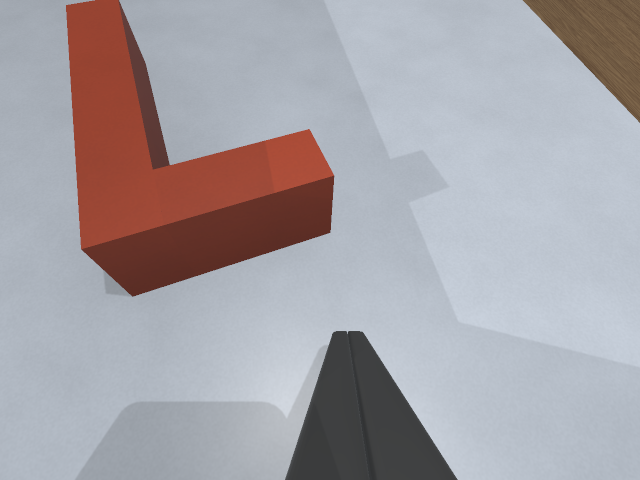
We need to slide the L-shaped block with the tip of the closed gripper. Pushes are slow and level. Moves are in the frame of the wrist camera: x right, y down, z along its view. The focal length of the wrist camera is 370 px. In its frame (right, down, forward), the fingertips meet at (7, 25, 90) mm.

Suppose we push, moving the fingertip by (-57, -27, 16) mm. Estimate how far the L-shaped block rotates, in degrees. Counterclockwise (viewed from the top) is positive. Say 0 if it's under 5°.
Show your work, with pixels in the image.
The push goes from (347, 343) to (145, 232).
In the image, it goes mostly left.
The center of mass is at (156, 145). Projected to the push's height, it's at (160, 154).
The push's line passes below the center of mass.
Pushing left, below the center of mass, turns it clockwise.
Answer: -10
